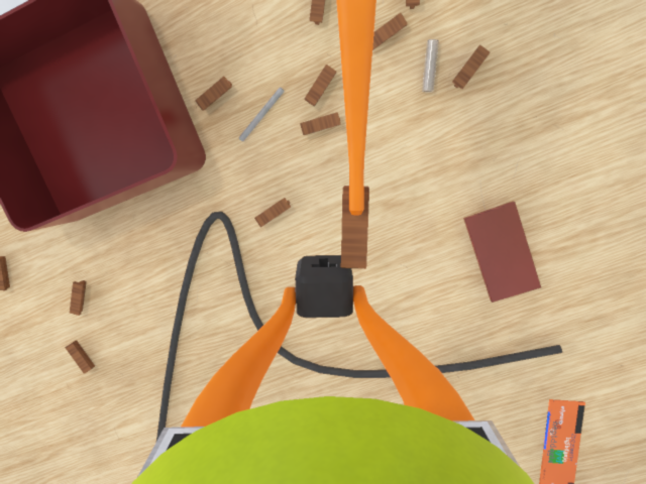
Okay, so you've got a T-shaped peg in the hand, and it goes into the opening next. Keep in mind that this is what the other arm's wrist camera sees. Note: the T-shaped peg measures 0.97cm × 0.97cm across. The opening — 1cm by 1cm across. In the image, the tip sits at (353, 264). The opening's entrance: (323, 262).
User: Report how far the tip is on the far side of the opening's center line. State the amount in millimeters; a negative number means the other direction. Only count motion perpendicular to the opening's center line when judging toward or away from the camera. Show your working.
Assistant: Tip at (353, 264), opening at (323, 262)
Gap along the axis ≈ 0.4 mm
Pushed straight in, it lands at (353, 265)
Its miss has a component of 3.4 px towards the camera
Scale that way ≈ 0.89 px/mm
Offset = 3.4 / 0.89 = 3.8 mm
=> -3.8
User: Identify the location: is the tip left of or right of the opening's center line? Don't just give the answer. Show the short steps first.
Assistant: Tip at (353, 264), opening at (323, 262)
Gap along the axis ≈ 0.4 mm
Pushed straight in, it lands at (353, 265)
Its miss has a component of 30.2 px right
Scale that way ≈ 2.54 px/mm
Offset = 30.2 / 2.54 = 11.9 mm
=> right
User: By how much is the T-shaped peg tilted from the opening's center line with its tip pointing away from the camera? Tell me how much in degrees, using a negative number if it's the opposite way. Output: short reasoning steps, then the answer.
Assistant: Tip at (353, 264)
10 mm back along its center line: (354, 240)
If it were straight, that would be at (353, 240)
The difference has a component of 0.3 px away from the camera
At about 0.79 px/mm, that's 0.3 / 0.79 = 0.4 mm
Its rear end leans asin(0.4 / 10) = 2° that way, so its tip points towards the camera
=> -2
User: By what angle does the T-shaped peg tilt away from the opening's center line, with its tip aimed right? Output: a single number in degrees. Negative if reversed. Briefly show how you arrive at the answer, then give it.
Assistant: Tip at (353, 264)
10 mm back along its center line: (354, 240)
If it were straight, that would be at (353, 240)
The difference has a component of 0.8 px right
At about 2.62 px/mm, that's 0.8 / 2.62 = 0.3 mm
Its rear end leans asin(0.3 / 10) = 2° that way, so its tip points left
=> -2
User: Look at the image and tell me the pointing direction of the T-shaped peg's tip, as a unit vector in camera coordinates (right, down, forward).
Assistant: [-0.01, 0.96, 0.26]
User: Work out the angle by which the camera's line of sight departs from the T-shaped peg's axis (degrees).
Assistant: 72 degrees
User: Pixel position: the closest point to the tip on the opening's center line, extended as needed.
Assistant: (323, 261)
